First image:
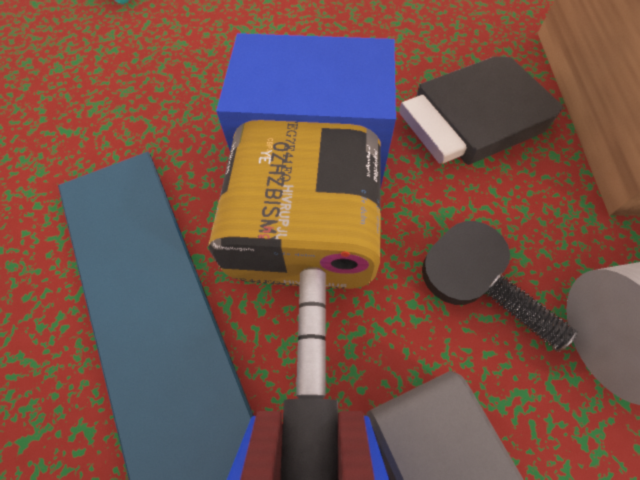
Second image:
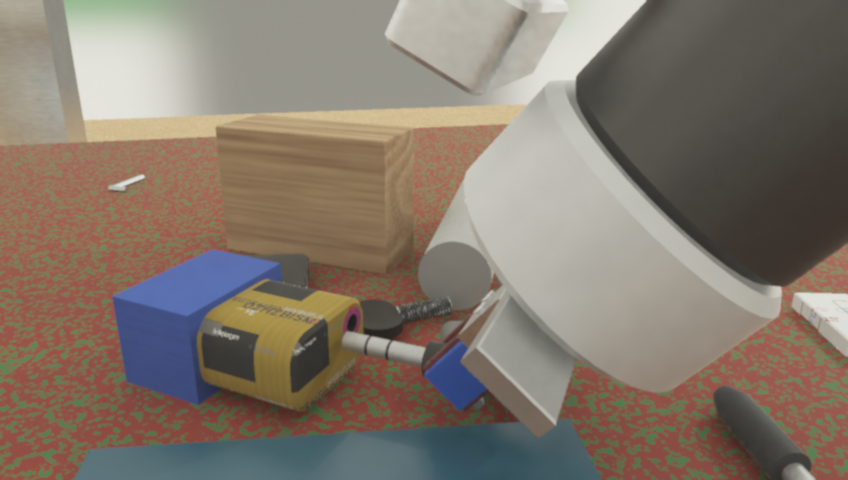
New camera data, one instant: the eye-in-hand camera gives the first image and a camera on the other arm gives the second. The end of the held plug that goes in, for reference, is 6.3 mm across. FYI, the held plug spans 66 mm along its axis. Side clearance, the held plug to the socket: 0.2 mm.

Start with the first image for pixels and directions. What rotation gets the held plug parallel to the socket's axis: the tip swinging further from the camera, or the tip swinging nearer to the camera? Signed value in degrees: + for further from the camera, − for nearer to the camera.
1

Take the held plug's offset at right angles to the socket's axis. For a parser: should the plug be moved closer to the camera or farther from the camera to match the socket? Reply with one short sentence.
It should be moved closer to the camera.

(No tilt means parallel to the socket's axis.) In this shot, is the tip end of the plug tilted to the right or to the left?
It's tilted to the left.

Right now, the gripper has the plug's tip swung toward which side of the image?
Left

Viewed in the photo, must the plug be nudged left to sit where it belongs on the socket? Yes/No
No

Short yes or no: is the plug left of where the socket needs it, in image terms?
Yes

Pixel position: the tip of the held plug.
(312, 270)

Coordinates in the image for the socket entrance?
(344, 264)

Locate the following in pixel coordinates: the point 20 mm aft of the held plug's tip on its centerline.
(311, 352)

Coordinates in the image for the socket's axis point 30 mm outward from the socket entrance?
(337, 395)

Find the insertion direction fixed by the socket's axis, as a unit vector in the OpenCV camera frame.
[0.08, -0.89, 0.46]

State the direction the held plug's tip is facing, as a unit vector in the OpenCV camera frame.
[0.01, -0.90, 0.45]

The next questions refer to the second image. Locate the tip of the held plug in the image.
(343, 340)

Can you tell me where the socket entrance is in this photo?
(352, 323)

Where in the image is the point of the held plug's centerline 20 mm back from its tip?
(399, 352)

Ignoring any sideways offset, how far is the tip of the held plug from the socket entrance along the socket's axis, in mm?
1.3 mm

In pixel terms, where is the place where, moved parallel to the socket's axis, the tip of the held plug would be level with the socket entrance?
(340, 339)

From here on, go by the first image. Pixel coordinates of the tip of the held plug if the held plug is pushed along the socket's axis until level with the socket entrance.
(313, 265)

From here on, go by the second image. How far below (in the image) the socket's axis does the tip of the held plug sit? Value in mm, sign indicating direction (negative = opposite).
6.1

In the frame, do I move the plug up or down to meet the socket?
up
